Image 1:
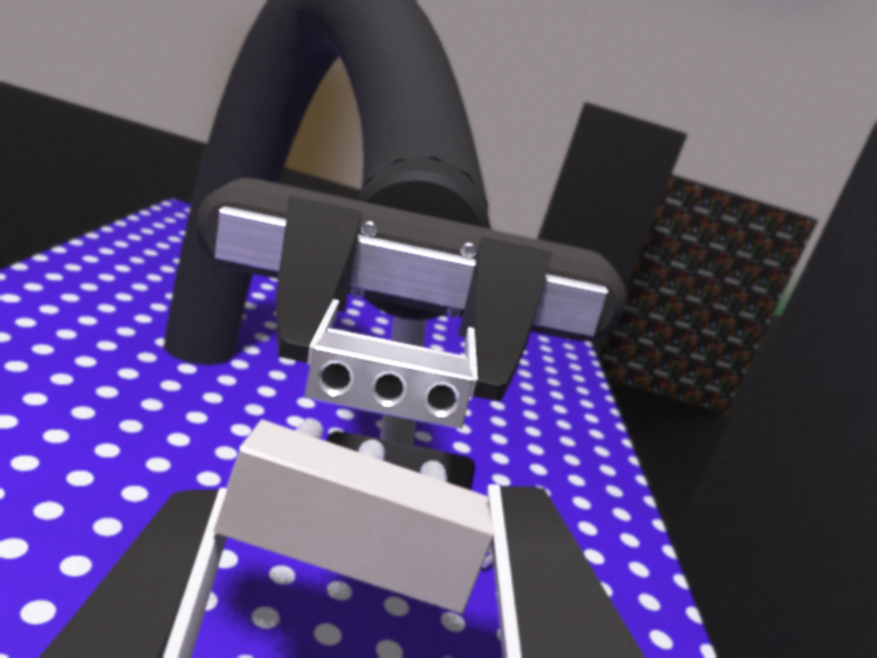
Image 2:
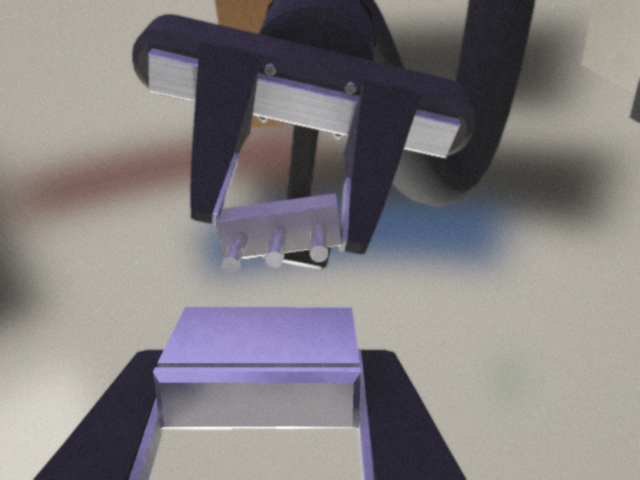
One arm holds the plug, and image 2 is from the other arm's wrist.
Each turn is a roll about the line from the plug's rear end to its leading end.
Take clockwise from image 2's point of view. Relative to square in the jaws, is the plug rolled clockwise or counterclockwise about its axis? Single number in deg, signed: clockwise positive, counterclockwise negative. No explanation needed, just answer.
-20
